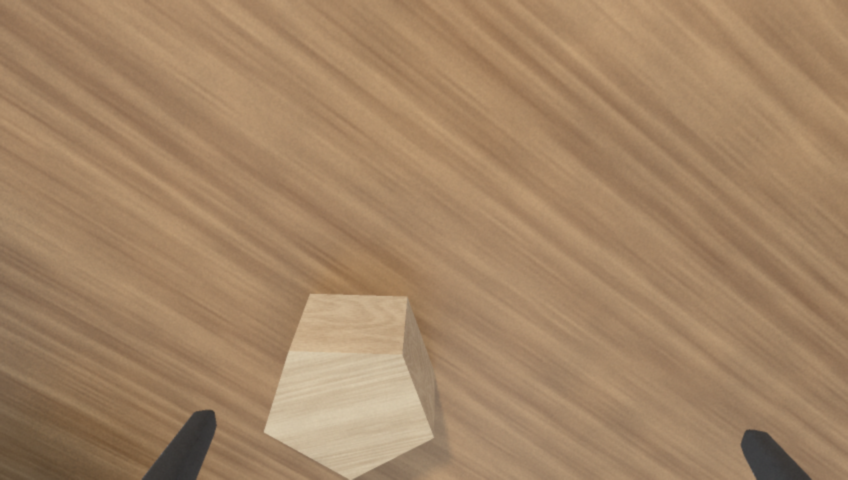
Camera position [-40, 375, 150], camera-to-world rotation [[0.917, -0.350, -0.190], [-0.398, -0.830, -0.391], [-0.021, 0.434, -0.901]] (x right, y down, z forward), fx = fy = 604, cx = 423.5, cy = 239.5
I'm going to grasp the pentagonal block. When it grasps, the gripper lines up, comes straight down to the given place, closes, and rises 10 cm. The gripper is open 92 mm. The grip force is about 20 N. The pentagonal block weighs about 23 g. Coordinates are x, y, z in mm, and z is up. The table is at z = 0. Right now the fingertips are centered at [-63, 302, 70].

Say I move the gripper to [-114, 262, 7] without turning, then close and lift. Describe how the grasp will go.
A finger catches its edge, and pushes it aside.

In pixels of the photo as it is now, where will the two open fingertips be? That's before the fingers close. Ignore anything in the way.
[210, 419] and [507, 430]

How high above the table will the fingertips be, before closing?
7 mm

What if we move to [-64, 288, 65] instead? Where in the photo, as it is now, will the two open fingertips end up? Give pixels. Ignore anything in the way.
[260, 454] and [740, 472]

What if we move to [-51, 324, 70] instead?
[206, 295] and [793, 316]

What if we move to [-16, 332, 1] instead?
[407, 78] and [787, 90]

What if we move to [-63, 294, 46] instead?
[272, 367] and [698, 383]

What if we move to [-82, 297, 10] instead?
[237, 300] and [574, 312]
